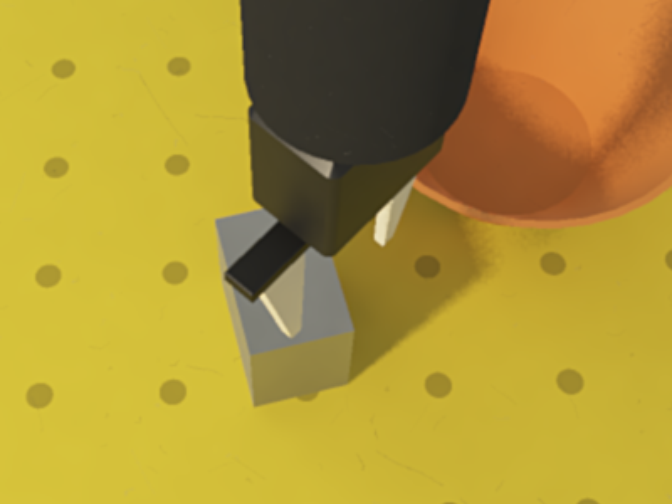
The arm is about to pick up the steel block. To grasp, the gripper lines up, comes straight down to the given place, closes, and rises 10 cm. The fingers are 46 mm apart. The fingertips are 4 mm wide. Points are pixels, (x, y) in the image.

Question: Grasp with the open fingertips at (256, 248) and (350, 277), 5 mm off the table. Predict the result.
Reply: It slips out as the fingers close.
